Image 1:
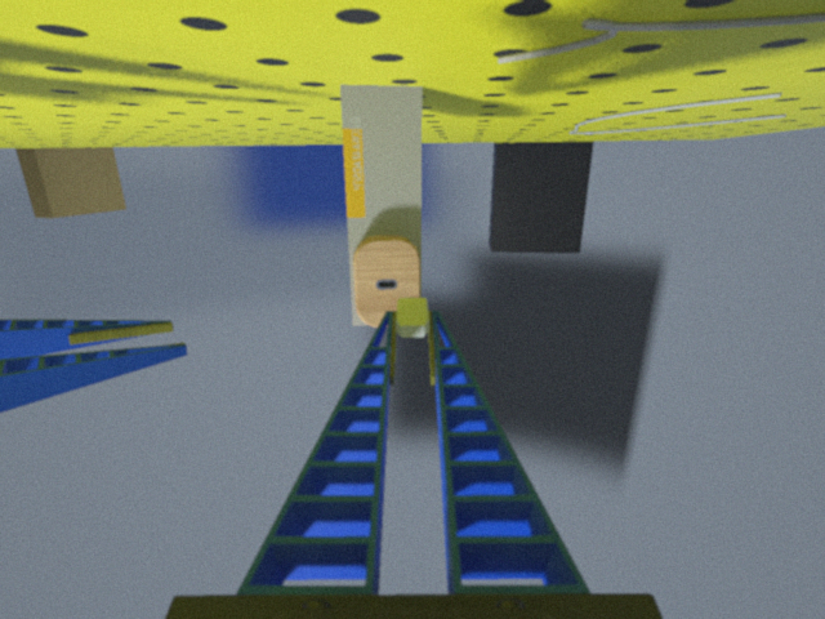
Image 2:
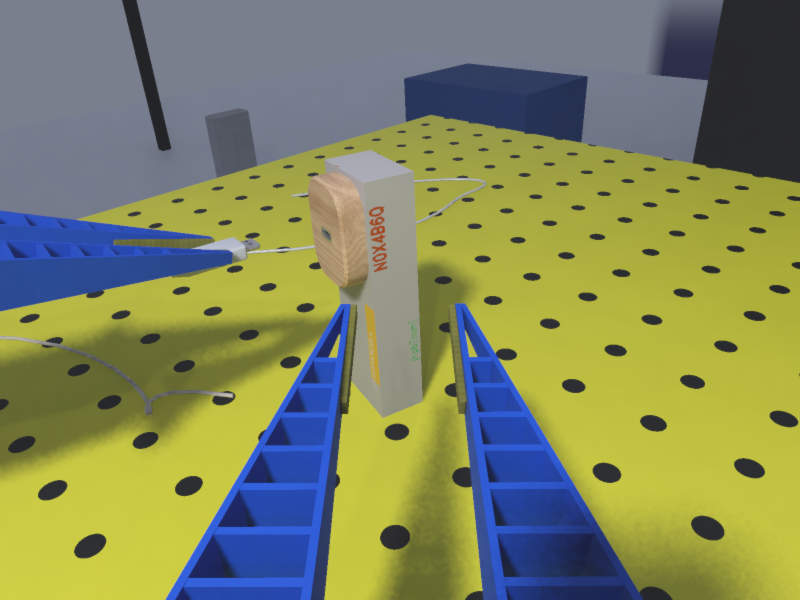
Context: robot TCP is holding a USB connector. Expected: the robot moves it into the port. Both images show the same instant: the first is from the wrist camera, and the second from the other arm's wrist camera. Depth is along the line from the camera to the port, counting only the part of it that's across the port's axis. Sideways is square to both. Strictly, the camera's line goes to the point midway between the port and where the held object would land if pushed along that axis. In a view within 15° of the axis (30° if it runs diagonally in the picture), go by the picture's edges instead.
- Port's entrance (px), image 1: (386, 284)
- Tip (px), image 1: (412, 299)
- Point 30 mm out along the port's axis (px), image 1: (392, 302)
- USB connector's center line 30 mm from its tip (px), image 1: (412, 324)
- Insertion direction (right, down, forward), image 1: [-0.14, -0.31, 0.94]
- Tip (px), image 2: (256, 243)
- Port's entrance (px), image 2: (326, 234)
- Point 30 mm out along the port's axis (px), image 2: (258, 252)
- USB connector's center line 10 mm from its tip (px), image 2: (233, 249)
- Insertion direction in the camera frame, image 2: [0.87, -0.28, 0.41]
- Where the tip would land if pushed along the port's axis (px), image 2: (317, 227)
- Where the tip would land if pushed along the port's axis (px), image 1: (404, 283)

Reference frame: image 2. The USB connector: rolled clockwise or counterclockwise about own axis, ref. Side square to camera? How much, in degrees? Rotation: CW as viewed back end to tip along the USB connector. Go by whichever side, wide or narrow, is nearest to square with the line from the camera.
Clockwise, 24 degrees

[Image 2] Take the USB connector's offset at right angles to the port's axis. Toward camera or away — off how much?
8.5 mm away from the camera.

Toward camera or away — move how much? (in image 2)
8.5 mm toward the camera.

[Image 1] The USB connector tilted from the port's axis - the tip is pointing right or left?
Right

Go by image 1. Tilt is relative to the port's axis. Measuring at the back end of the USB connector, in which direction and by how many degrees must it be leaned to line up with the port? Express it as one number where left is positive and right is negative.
-8°
